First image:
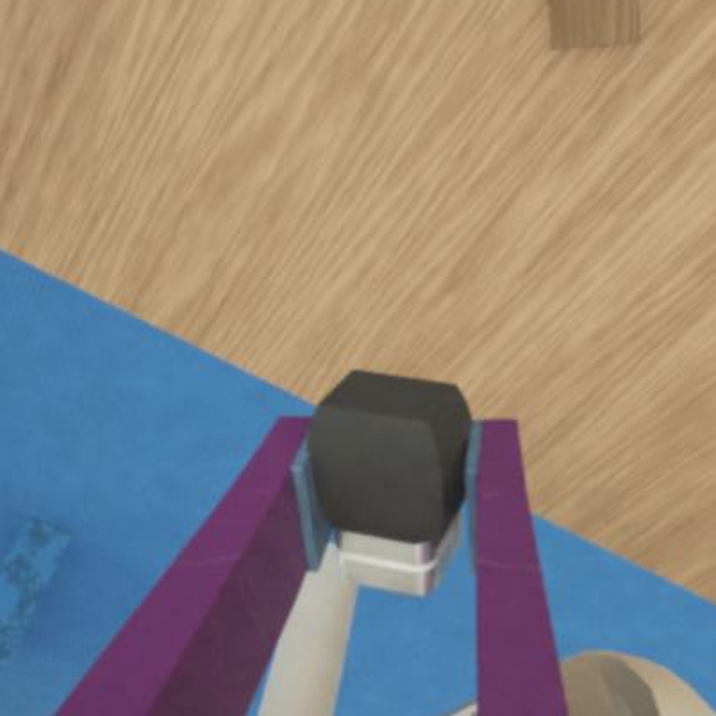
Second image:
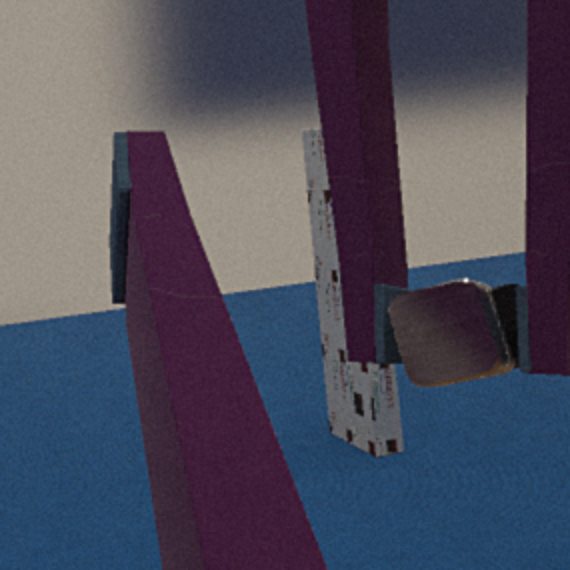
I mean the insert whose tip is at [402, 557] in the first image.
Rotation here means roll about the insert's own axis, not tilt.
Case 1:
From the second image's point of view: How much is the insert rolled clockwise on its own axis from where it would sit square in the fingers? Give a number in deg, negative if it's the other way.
-15
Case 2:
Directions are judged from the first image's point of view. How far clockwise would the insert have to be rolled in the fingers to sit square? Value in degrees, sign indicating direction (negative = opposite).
-15
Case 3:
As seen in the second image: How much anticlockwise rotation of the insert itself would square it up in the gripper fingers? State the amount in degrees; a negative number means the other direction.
-15
